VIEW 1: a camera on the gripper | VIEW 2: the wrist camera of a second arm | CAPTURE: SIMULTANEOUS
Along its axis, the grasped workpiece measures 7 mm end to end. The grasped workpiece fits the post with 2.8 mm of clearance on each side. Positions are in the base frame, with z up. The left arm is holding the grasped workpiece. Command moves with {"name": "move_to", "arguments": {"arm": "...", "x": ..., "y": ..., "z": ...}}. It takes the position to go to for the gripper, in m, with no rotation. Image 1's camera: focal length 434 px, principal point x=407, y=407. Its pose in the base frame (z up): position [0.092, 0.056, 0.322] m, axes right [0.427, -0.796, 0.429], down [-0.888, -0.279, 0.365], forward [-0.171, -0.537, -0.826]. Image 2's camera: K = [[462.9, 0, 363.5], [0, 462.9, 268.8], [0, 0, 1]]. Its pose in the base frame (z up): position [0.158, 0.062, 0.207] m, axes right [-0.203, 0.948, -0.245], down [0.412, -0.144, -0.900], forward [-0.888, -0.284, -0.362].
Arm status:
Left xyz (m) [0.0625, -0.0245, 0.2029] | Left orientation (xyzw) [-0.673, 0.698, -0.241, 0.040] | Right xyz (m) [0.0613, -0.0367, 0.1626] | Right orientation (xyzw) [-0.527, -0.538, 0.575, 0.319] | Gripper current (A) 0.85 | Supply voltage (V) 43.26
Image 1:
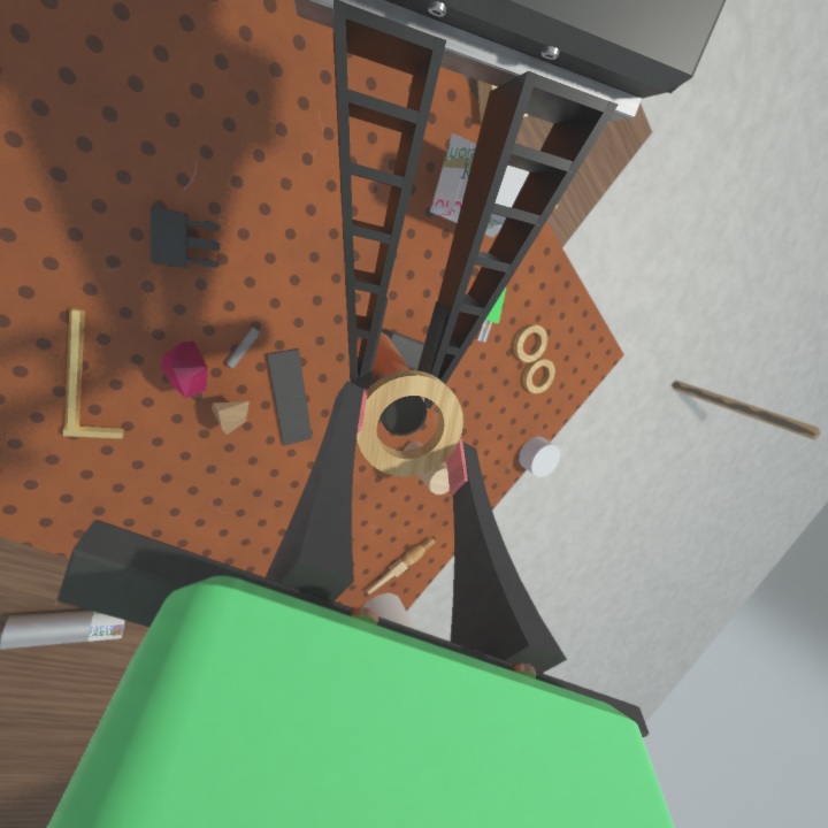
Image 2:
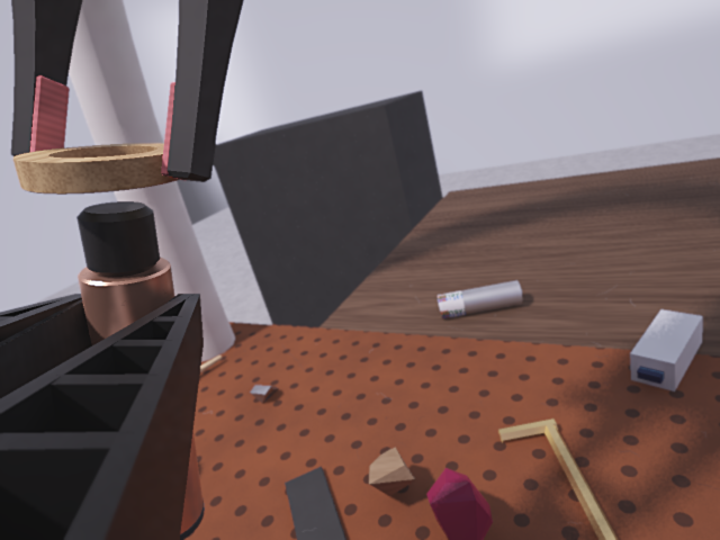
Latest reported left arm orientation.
[-0.673, 0.698, -0.241, 0.040]

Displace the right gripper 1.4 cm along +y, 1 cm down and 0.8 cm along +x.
{"name": "move_to", "arguments": {"arm": "right", "x": 0.0693, "y": -0.0227, "z": 0.1526}}
